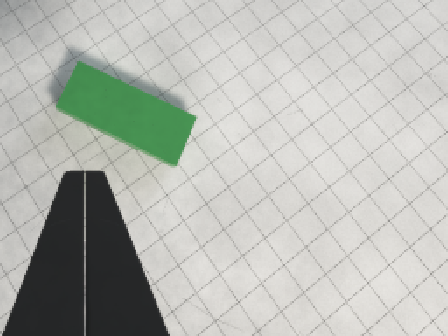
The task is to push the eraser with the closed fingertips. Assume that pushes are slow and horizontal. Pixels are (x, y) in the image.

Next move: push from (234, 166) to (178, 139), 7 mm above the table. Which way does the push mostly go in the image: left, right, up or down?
left

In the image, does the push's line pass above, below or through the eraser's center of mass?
Through it

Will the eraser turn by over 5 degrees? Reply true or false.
false
